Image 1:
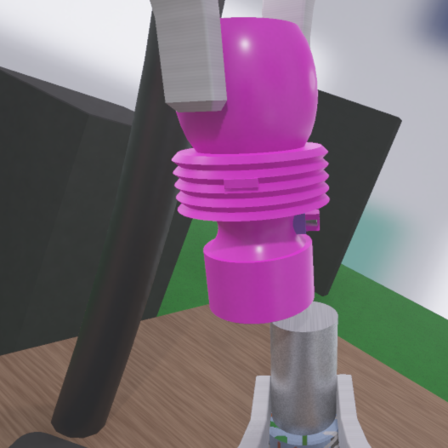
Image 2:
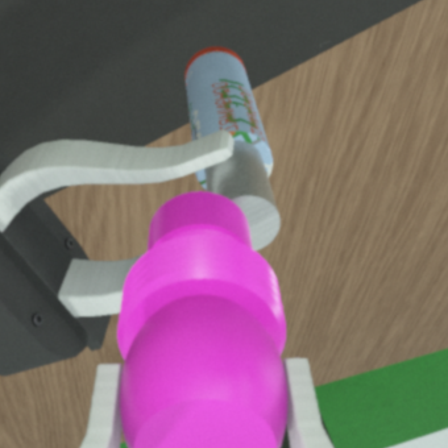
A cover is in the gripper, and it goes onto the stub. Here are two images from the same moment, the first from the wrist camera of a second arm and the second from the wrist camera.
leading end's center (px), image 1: (262, 298)
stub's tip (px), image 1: (303, 315)
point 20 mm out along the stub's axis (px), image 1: (303, 252)
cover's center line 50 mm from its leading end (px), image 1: (248, 112)
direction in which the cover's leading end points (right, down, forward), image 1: [0.04, 0.97, 0.25]
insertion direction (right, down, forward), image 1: [-0.01, 0.97, 0.23]
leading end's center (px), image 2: (199, 233)
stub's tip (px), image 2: (245, 224)
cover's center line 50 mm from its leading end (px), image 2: (202, 371)
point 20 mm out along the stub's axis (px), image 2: (254, 268)
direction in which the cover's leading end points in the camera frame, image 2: [-0.02, -0.42, 0.91]
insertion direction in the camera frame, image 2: [-0.06, -0.44, 0.90]
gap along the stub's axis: 10.2 mm
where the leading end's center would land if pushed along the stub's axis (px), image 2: (197, 213)
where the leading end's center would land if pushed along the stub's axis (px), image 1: (263, 332)
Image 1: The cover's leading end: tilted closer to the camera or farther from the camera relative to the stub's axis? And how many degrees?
farther, 1°
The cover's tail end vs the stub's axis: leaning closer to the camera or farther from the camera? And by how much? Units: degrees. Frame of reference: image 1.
closer, 1°
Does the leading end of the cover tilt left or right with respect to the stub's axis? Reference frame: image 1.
right
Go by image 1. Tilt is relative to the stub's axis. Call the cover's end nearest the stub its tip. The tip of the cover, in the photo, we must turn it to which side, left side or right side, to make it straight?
left
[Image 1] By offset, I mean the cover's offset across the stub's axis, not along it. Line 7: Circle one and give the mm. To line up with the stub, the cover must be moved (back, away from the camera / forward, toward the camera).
Back, away from the camera, 9.9 mm
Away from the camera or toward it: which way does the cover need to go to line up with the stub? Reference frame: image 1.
away
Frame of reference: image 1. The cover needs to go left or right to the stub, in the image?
Right
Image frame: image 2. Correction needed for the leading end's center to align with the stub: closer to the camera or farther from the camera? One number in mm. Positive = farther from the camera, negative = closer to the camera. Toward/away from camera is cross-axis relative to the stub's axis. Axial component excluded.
+6.9
